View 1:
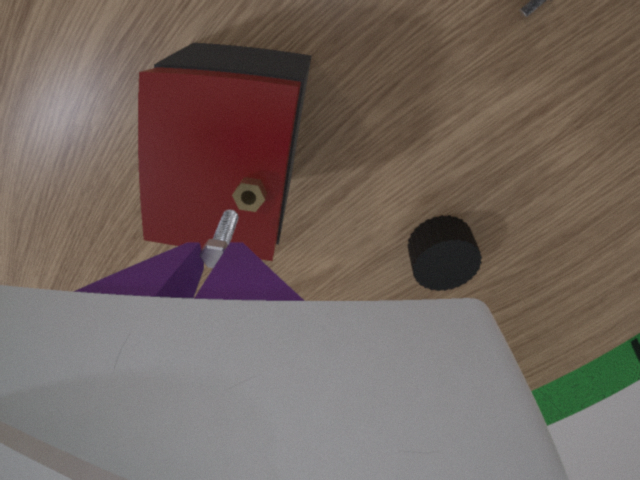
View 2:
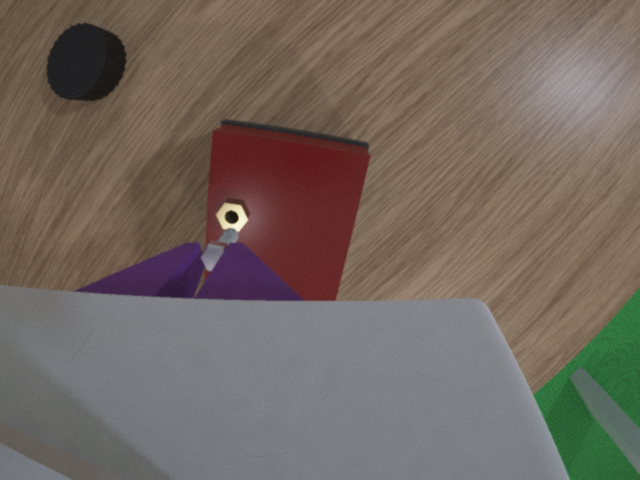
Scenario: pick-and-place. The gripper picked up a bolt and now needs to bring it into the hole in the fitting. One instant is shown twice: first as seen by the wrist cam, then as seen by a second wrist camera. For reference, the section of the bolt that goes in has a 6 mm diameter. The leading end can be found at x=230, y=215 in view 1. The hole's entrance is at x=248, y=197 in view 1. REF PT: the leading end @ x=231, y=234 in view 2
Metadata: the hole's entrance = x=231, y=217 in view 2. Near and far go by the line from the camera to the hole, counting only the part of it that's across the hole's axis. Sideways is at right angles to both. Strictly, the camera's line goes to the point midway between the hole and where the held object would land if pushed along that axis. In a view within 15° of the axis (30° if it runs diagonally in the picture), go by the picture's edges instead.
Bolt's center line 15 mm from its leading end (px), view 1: x=221, y=241
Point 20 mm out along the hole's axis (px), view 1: x=238, y=221
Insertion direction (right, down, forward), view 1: [0.00, -0.53, 0.85]
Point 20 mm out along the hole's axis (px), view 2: x=219, y=238
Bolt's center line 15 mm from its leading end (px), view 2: x=221, y=249
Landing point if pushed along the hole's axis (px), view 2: x=240, y=217
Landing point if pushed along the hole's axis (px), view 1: x=239, y=197
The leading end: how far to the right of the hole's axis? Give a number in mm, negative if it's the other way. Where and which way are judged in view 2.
3.2
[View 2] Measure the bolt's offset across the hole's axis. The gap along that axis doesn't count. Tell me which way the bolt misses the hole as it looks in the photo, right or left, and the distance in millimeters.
Right, 3.2 millimeters
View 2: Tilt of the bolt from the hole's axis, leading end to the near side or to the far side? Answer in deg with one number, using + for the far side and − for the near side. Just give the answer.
6
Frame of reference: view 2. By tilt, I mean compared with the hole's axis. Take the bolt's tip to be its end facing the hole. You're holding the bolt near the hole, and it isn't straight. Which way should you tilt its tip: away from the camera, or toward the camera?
toward
